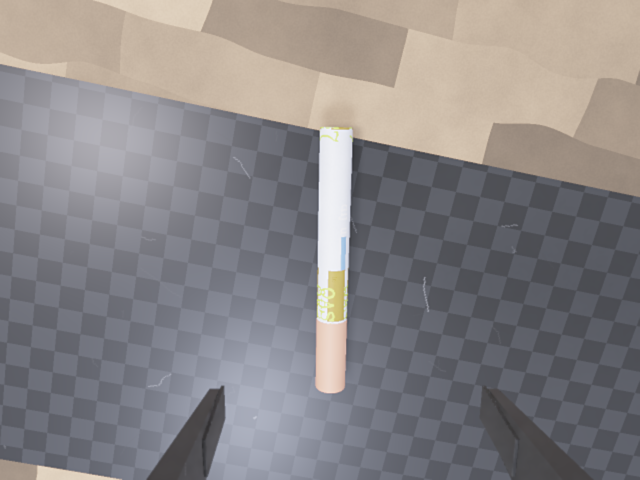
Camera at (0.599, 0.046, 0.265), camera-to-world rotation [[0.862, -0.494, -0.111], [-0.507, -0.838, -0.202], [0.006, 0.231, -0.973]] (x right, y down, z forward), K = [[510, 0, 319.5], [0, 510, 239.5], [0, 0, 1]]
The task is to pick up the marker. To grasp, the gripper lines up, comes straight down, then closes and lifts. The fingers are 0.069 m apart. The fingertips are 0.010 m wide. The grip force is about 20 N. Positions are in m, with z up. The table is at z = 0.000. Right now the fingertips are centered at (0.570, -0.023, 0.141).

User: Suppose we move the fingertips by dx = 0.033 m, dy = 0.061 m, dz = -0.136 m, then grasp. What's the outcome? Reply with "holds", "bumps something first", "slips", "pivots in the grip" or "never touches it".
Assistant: holds

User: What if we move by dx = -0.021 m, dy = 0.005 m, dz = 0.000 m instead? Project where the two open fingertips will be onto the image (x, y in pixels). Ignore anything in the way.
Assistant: (148, 423) and (401, 422)

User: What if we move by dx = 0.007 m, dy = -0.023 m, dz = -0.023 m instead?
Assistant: (295, 409) and (509, 409)

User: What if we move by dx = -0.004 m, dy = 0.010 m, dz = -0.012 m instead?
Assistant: (201, 359) and (439, 359)

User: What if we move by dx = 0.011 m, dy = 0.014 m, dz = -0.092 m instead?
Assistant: (266, 252) and (424, 252)

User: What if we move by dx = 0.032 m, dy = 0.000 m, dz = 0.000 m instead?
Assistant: (326, 347) and (588, 347)

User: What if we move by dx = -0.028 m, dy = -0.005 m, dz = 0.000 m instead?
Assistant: (151, 462) and (399, 462)

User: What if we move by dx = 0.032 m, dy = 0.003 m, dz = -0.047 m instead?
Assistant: (320, 281) and (516, 281)
